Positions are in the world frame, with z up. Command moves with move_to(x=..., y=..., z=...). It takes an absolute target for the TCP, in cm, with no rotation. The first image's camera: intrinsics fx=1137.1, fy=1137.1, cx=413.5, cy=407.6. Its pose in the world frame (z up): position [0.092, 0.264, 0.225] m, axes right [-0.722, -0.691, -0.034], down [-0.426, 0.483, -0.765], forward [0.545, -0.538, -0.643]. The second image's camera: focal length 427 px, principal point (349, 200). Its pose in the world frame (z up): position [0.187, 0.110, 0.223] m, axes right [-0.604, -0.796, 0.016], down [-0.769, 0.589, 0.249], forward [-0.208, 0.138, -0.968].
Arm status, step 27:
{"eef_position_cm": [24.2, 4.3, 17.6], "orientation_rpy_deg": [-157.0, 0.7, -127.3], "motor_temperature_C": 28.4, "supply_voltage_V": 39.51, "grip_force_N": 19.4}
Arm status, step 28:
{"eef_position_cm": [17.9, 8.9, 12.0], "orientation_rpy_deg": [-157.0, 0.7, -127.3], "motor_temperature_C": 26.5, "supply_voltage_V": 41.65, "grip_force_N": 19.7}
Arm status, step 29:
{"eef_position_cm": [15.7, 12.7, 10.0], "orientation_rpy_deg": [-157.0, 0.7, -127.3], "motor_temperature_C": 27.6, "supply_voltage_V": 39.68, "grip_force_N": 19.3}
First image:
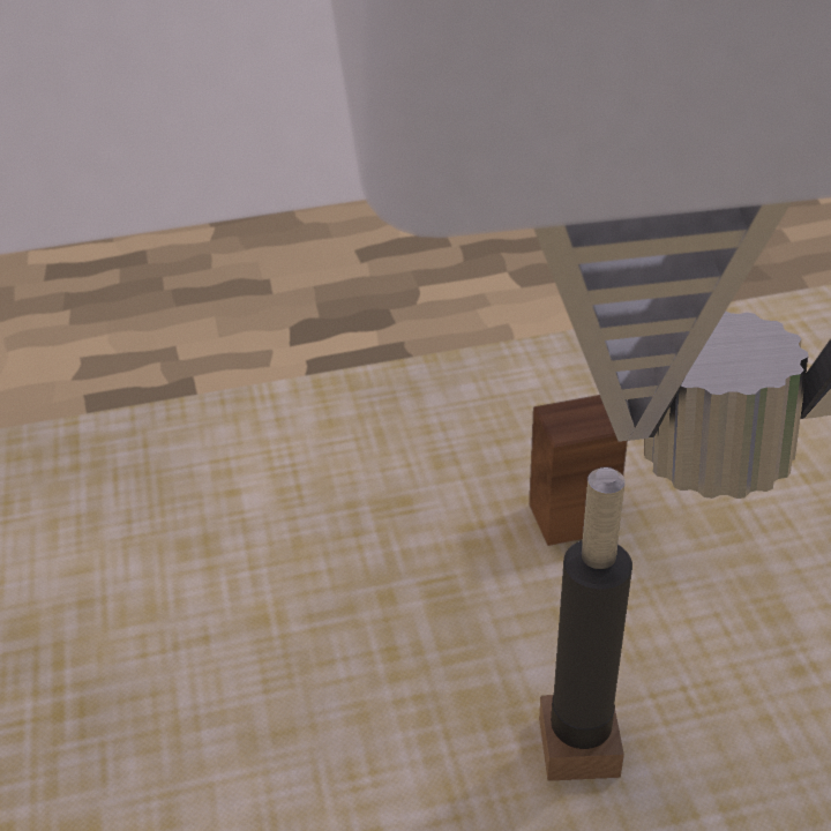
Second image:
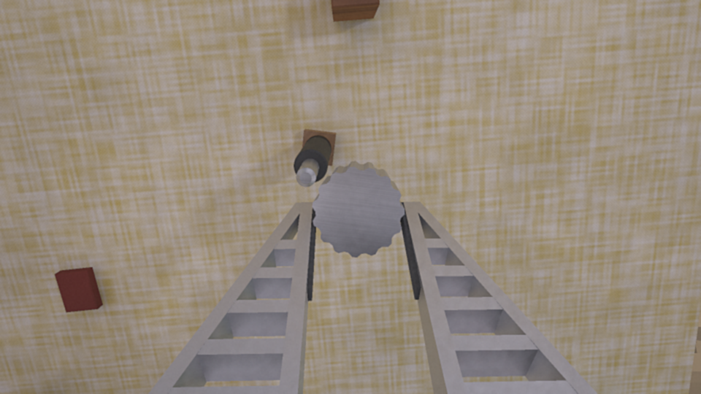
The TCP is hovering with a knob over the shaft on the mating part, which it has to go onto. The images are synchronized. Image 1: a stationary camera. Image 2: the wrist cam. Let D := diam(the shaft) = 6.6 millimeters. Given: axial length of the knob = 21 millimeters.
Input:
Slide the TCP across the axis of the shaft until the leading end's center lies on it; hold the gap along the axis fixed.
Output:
move_to(x=17.2, y=13.7, z=10.0)
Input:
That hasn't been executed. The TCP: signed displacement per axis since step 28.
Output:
[-2.2, 3.8, -2.0]
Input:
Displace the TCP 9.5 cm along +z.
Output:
move_to(x=15.7, y=12.7, z=19.5)
